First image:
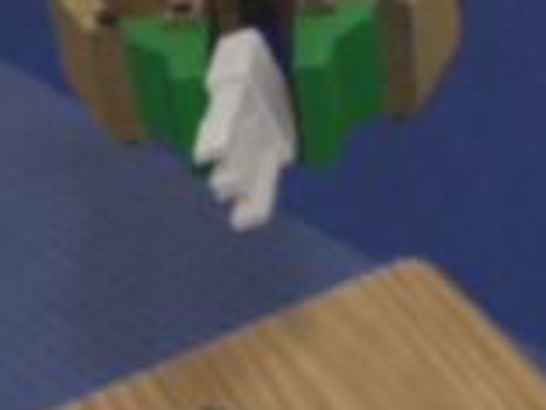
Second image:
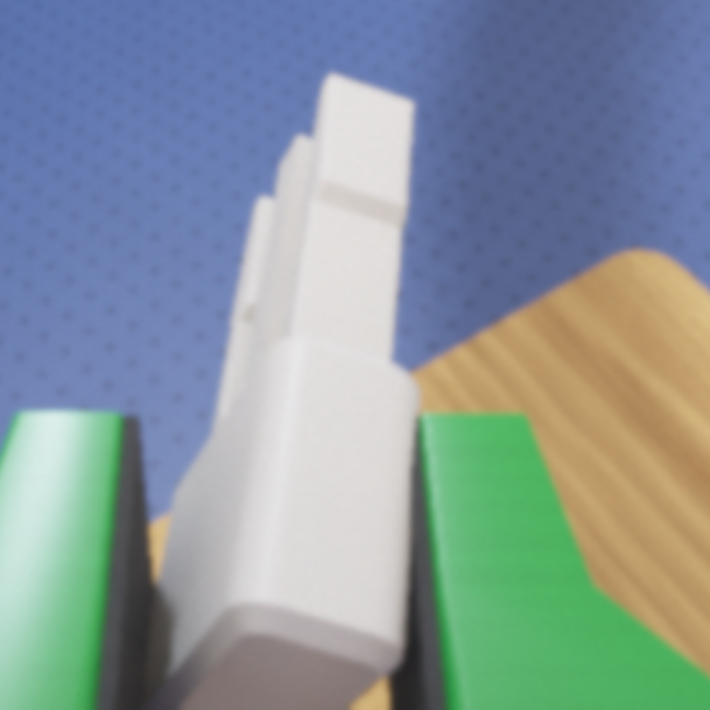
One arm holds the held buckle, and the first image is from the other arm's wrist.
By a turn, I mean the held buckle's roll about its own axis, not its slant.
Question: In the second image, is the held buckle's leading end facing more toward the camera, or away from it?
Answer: Away
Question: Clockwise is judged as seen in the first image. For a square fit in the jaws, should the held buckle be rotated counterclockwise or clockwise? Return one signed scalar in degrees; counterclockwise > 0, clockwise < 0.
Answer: -19
